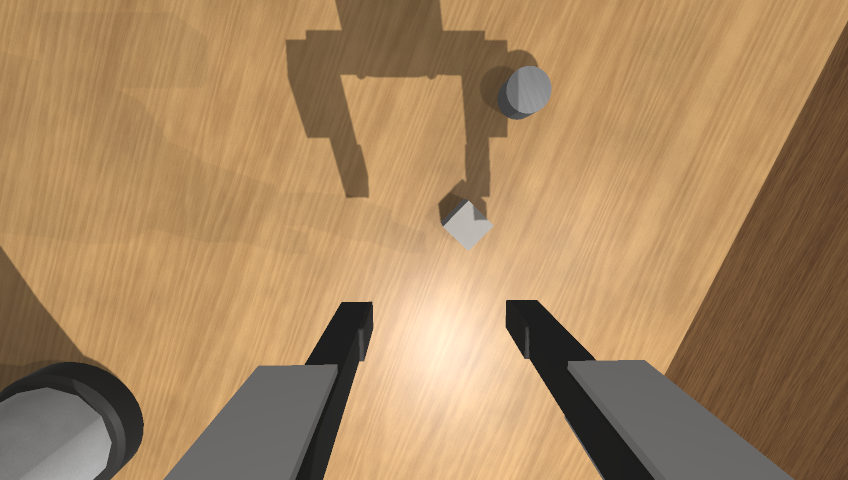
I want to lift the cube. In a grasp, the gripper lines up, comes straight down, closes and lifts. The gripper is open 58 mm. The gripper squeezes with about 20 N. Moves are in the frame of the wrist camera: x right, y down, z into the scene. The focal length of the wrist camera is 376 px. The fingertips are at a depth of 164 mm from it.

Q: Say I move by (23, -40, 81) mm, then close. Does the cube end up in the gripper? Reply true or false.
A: true

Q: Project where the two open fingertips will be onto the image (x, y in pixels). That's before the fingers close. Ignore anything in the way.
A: (425, 228) and (514, 227)

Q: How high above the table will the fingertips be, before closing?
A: 5 mm
